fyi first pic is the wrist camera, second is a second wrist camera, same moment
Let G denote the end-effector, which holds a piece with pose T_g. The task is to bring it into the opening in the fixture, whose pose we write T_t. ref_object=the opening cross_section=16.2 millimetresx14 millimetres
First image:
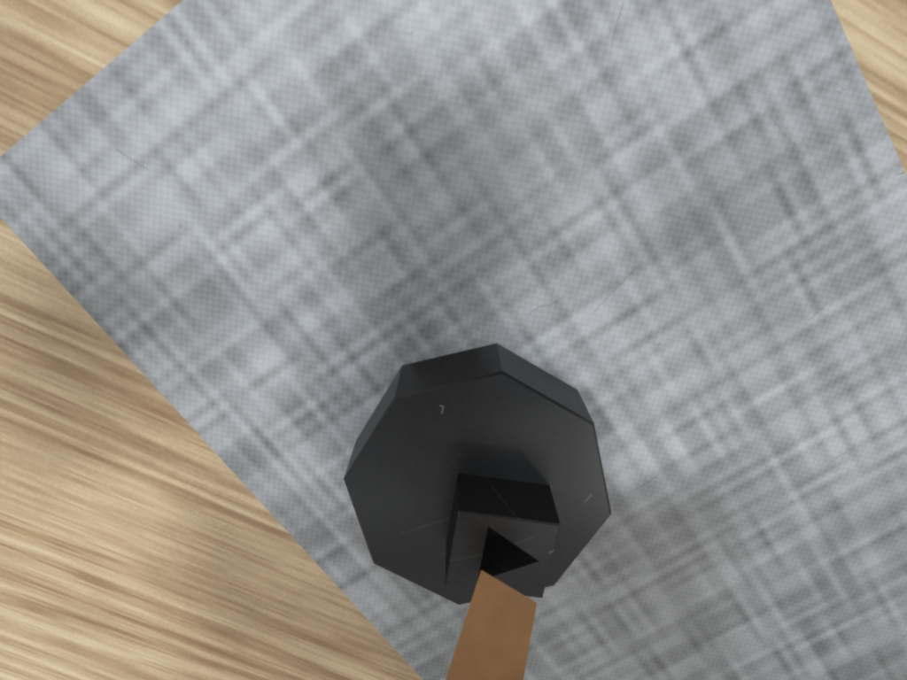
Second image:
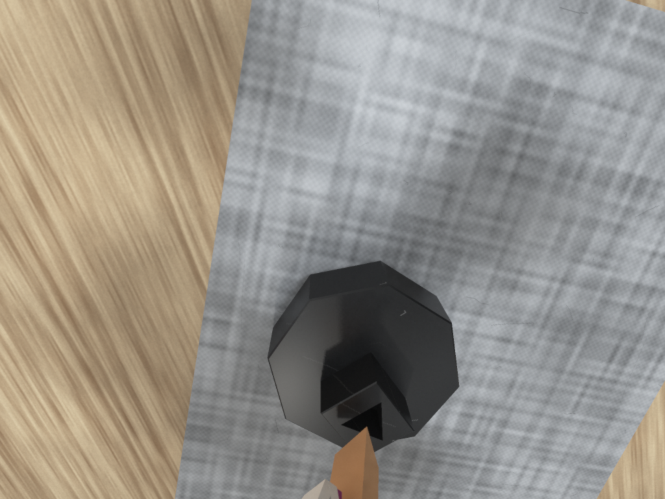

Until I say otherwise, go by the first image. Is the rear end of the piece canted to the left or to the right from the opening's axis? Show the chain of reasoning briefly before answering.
Tip at (500, 598)
20 mm back along its center line: (483, 665)
If it were straight, that would be at (507, 670)
The difference has a component of 24.1 px to the left
At about 5.02 px/mm, that's 24.1 / 5.02 = 4.8 mm
Its rear end leans asin(4.8 / 20) = 14° that way, so its tip points to the right
Final answer: Left
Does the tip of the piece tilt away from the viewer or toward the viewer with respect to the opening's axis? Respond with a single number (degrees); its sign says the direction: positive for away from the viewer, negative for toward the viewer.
+3
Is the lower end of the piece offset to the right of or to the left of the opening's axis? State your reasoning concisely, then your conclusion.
Tip at (500, 598), opening at (501, 556)
Gap along the axis ≈ 9.6 mm
Pushed straight in, it lands at (497, 570)
Its miss has a component of 5.3 px to the left
Scale that way ≈ 4.1 px/mm
Offset = 5.3 / 4.1 = 1.3 mm
Final answer: Left
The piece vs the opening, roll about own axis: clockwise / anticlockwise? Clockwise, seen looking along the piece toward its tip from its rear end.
Anticlockwise
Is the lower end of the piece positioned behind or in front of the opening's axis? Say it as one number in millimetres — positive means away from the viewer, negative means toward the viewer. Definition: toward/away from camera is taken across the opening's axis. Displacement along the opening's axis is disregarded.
+4.0
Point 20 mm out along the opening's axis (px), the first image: (508, 618)
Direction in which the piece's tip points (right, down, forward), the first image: [0.24, -0.28, 0.93]
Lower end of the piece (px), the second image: (360, 449)
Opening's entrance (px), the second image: (368, 422)
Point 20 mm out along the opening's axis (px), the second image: (375, 470)
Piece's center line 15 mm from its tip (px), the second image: (357, 480)
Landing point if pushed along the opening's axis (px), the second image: (357, 428)
